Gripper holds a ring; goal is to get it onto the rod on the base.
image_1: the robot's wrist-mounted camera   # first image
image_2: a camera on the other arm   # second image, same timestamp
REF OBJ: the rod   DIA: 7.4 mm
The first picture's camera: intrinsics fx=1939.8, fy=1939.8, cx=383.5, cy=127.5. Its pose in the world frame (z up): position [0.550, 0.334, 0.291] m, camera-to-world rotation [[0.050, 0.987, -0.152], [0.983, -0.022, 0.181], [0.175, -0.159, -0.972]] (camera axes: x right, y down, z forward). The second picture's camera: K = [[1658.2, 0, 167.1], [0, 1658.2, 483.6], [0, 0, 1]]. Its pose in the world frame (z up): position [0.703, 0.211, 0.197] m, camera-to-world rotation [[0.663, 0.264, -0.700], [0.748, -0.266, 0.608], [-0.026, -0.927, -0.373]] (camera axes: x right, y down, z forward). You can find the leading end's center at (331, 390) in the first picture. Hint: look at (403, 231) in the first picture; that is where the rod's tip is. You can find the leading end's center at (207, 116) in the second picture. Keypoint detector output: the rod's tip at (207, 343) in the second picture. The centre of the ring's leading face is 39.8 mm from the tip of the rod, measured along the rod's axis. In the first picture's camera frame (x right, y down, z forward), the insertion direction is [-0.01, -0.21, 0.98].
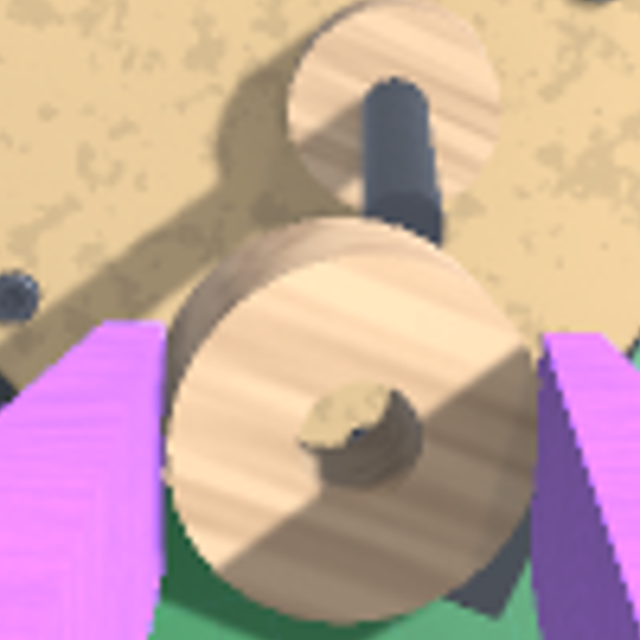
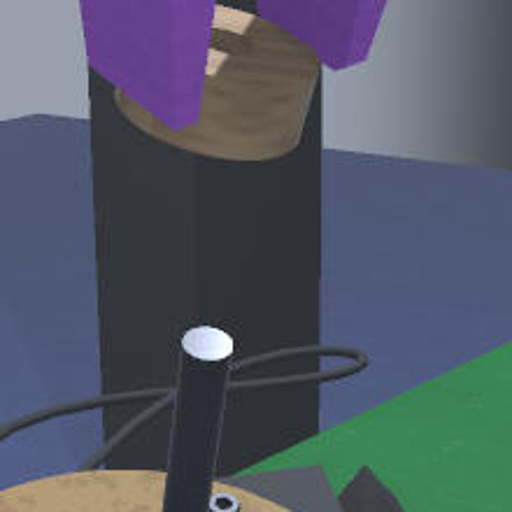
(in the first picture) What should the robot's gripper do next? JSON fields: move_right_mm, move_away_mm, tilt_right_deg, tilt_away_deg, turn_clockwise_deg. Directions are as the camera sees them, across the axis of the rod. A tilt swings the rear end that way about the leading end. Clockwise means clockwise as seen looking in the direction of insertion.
{"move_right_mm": 5.5, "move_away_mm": 0.0, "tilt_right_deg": -11, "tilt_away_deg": 1, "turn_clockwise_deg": 0}
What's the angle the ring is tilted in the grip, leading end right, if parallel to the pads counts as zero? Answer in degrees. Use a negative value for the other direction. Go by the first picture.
-11
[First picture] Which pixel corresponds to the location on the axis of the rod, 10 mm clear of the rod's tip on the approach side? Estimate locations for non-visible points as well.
(405, 264)
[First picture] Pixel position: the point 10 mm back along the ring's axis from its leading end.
(360, 442)
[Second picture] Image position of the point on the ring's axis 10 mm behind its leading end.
(226, 41)
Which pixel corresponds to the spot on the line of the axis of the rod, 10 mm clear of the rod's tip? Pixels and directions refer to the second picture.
(215, 288)
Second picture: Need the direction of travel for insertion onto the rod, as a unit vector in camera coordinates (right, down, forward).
[-0.09, 0.71, 0.70]
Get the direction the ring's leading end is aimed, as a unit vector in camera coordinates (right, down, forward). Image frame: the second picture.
[-0.22, 0.79, 0.58]
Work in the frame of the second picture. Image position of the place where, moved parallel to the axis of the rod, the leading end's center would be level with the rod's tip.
(178, 357)
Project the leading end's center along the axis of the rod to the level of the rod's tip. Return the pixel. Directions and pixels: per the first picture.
(339, 231)
